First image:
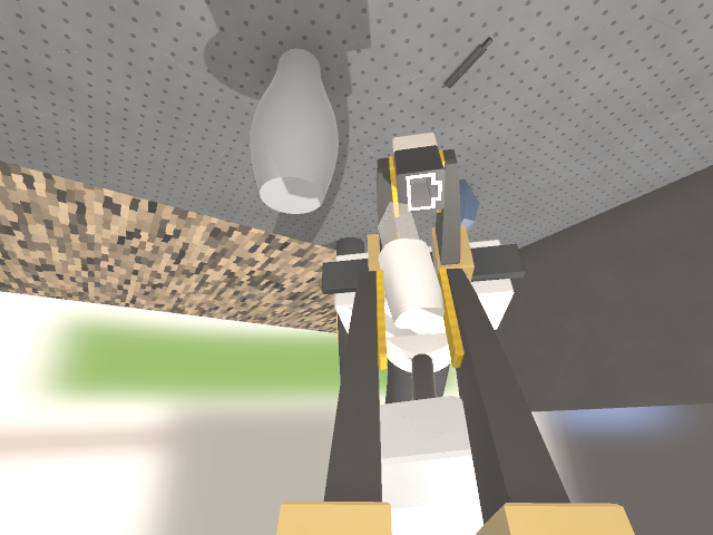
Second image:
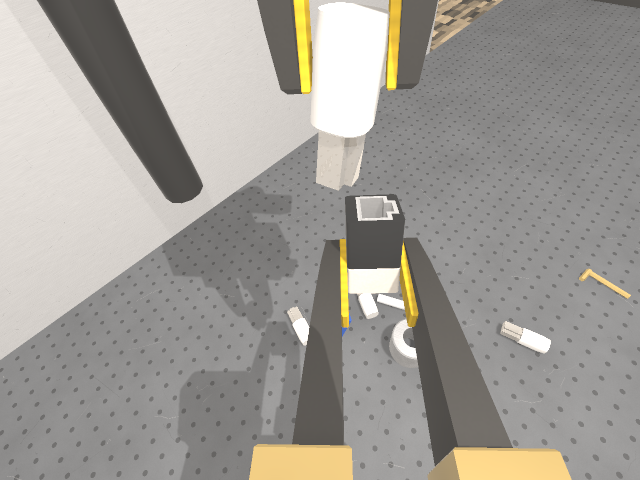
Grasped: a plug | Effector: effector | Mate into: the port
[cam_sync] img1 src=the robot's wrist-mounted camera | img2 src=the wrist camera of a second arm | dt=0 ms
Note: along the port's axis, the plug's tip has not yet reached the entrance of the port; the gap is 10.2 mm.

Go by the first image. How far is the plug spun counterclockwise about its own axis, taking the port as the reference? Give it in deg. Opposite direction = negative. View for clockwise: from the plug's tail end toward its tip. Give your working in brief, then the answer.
Across its tip, its midline runs from (380, 213) to (405, 216)
Matched to the port, that would run from (379, 217) to (406, 212)
So it's rolled about 24° clockwise
=> -24
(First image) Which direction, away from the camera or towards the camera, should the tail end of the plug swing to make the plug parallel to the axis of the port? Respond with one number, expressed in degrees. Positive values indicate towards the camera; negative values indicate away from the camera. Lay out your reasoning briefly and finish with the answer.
Tip at (392, 215)
30 mm back along its center line: (413, 294)
If it were straight, that would be at (398, 284)
The difference has a component of 13.9 px away from the camera
At about 2.35 px/mm, that's 13.9 / 2.35 = 5.9 mm
Its tail end leans asin(5.9 / 30) = 11° that way, so its tip points towards the camera
=> +11
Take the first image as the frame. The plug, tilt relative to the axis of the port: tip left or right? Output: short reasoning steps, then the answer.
Tip at (392, 215)
30 mm back along its center line: (413, 294)
If it were straight, that would be at (398, 284)
The difference has a component of 12.7 px right
At about 3.67 px/mm, that's 12.7 / 3.67 = 3.5 mm
Its tail end leans asin(3.5 / 30) = 7° that way, so its tip points left
=> Left
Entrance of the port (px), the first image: (421, 192)
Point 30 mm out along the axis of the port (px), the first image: (432, 253)
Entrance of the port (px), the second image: (372, 207)
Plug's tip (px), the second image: (336, 176)
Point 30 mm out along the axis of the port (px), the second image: (376, 95)
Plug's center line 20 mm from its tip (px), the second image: (344, 102)
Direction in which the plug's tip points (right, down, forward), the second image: [-0.06, 0.70, 0.71]
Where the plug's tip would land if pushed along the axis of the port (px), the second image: (337, 209)
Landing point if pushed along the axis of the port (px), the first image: (391, 197)
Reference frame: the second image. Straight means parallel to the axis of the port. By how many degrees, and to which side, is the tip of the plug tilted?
8° to the left
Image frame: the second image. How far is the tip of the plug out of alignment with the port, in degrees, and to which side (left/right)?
8 degrees, left
